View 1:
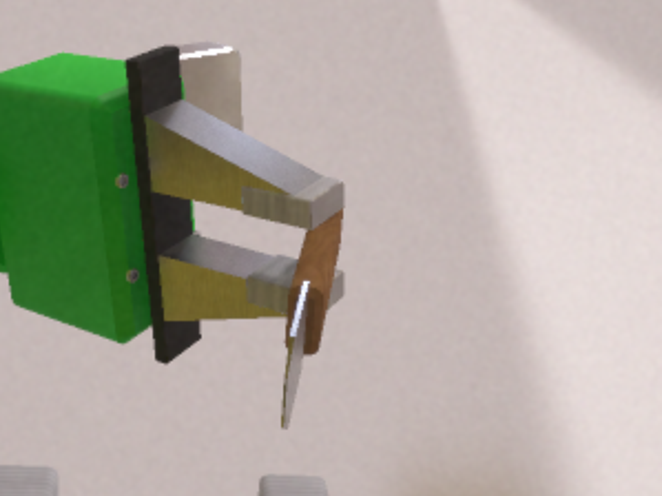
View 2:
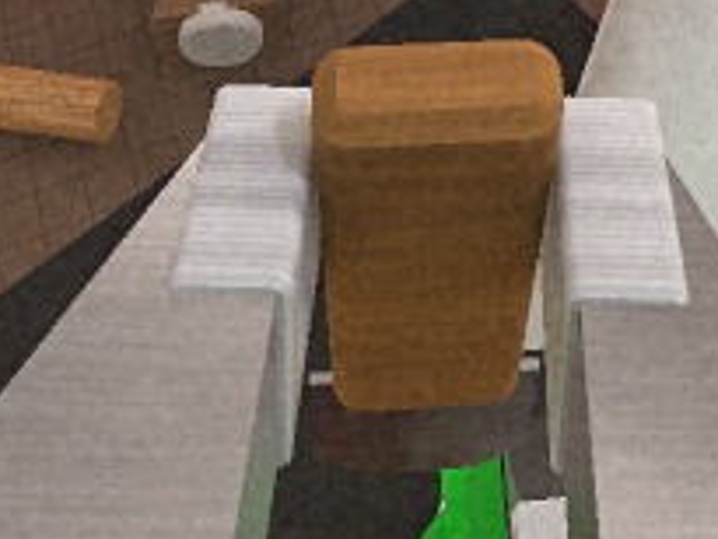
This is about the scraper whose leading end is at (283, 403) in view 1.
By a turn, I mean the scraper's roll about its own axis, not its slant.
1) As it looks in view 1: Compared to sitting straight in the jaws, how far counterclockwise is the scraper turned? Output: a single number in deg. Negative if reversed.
-5
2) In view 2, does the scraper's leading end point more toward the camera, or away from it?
away
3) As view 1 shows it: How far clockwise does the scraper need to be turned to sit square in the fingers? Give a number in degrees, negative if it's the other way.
-5
